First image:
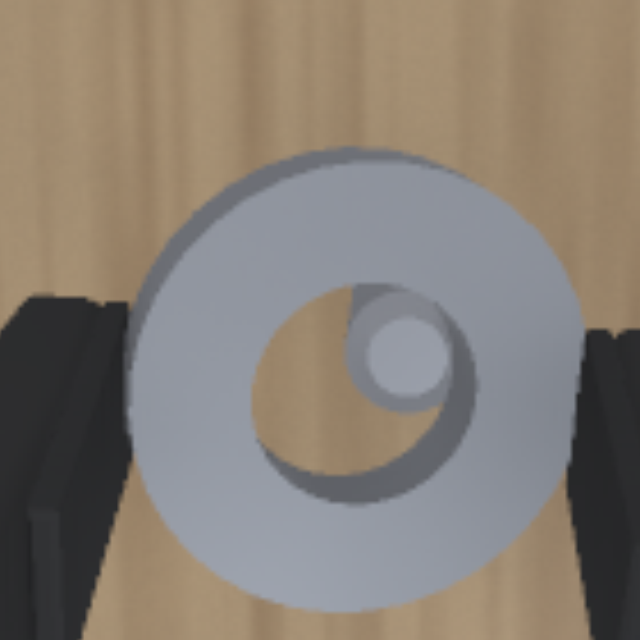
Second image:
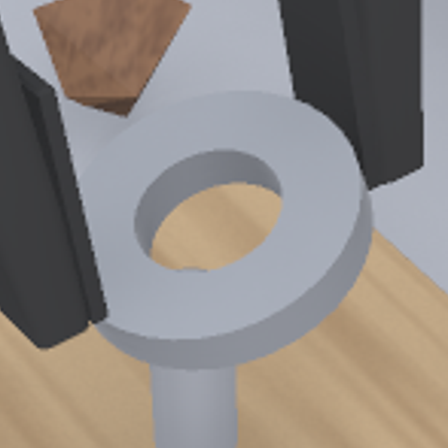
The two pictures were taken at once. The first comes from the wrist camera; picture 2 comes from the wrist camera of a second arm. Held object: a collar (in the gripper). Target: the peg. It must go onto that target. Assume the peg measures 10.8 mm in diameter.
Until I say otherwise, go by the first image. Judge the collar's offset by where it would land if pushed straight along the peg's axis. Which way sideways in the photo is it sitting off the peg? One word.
left

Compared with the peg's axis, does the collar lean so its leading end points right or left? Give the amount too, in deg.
15° left

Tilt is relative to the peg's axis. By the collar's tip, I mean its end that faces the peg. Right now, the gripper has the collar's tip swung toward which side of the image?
Left

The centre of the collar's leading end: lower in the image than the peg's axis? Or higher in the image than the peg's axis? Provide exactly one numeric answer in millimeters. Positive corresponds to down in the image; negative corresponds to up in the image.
0

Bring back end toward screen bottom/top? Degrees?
Toward screen top, 4°

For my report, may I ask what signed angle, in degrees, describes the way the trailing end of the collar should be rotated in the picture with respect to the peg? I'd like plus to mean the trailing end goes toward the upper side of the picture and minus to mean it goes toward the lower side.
+4°
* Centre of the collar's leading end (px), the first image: (346, 370)
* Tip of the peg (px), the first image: (407, 357)
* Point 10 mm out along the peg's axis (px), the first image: (408, 385)
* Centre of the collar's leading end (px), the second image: (222, 242)
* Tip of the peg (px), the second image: (189, 289)
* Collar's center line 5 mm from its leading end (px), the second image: (211, 217)
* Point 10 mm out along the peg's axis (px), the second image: (187, 232)
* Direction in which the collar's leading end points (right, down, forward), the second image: [0.30, 0.63, 0.71]
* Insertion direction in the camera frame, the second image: [0.05, 0.72, 0.69]
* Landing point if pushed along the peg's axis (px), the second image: (223, 271)
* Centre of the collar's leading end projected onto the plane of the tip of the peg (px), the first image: (347, 357)

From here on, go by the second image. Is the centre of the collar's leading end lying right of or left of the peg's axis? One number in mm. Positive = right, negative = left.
4

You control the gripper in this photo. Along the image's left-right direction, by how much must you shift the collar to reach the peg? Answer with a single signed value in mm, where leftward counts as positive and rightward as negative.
+4 mm
